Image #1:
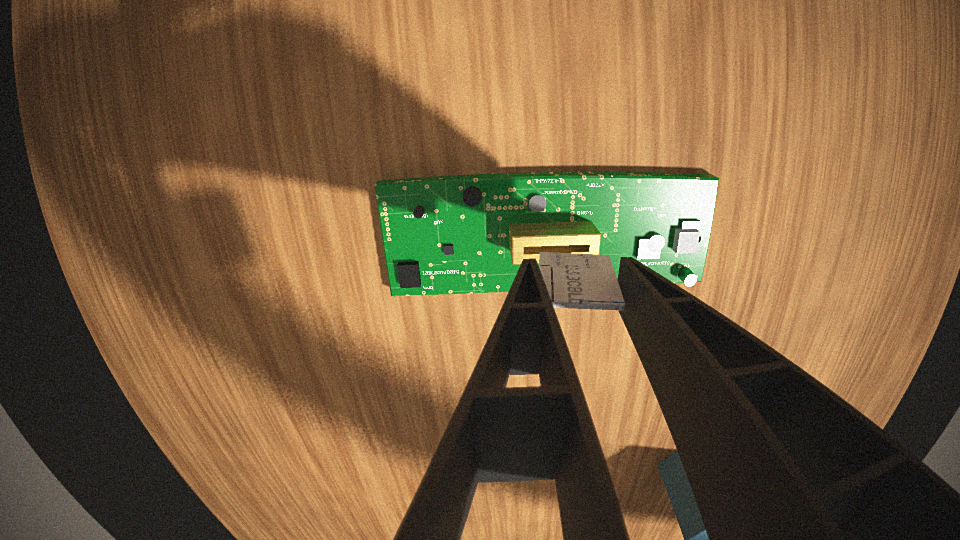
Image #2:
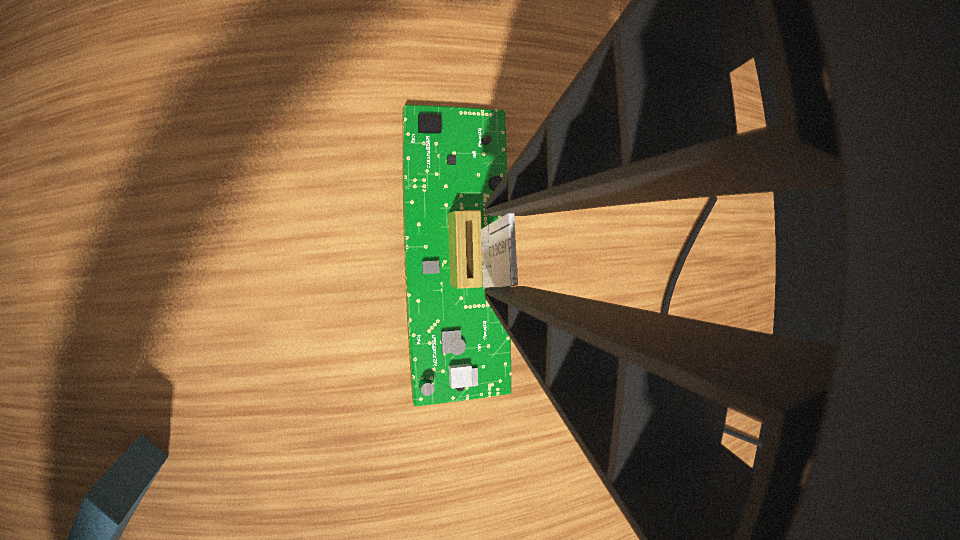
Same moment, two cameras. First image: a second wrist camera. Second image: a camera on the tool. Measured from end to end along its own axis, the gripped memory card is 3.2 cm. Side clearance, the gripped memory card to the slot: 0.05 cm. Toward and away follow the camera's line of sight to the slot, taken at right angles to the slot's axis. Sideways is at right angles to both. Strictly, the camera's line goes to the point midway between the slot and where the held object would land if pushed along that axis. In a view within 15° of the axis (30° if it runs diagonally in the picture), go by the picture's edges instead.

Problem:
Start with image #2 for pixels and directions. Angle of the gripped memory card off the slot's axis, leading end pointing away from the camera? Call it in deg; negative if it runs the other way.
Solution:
1.5

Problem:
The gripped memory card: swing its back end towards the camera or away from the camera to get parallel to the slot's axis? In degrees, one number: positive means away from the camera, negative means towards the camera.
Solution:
1.5

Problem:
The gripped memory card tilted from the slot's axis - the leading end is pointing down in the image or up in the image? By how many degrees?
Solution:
Down, 8.1°

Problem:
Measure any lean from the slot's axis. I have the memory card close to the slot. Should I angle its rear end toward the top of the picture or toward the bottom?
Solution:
Bottom

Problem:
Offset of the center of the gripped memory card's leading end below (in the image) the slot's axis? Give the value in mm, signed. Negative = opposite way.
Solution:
3.5

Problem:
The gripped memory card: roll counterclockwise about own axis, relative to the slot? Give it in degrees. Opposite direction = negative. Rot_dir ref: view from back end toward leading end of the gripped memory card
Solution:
-1.4

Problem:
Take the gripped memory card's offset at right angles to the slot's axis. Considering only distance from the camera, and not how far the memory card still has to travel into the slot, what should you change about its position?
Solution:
Move it closer to the camera

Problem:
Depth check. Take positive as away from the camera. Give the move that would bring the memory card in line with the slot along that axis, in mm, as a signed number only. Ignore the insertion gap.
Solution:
-3.1

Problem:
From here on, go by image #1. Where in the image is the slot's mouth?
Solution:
[556, 249]

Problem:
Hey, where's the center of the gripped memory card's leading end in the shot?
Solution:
[574, 255]

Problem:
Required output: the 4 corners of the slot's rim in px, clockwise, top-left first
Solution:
[523, 246], [589, 244], [589, 252], [523, 254]

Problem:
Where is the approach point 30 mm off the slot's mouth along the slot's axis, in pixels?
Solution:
[573, 289]

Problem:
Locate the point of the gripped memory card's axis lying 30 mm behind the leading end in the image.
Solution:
[581, 302]

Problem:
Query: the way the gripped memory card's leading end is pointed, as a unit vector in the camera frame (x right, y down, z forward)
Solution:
[0.14, -0.46, 0.88]

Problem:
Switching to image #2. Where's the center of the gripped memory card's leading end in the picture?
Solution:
[484, 259]

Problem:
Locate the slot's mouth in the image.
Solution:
[469, 249]

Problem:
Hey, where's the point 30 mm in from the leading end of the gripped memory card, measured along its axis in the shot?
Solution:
[511, 249]

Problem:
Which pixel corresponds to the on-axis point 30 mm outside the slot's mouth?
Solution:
[493, 250]

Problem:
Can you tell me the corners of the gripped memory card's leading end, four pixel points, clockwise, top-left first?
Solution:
[480, 229], [485, 229], [488, 288], [483, 289]

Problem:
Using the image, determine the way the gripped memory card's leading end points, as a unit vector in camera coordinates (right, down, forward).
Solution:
[-0.29, 0.08, 0.95]

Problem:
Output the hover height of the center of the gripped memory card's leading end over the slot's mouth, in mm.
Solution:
11.9 mm

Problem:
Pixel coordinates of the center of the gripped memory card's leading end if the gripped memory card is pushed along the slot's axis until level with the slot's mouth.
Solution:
[475, 258]

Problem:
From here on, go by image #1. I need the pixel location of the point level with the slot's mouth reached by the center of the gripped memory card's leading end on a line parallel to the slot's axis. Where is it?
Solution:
[567, 242]
